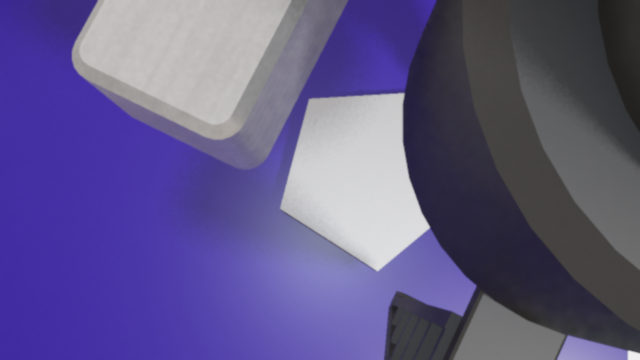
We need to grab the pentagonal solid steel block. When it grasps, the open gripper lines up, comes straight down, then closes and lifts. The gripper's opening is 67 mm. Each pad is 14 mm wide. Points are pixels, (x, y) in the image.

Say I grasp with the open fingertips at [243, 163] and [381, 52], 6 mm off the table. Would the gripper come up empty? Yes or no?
Yes
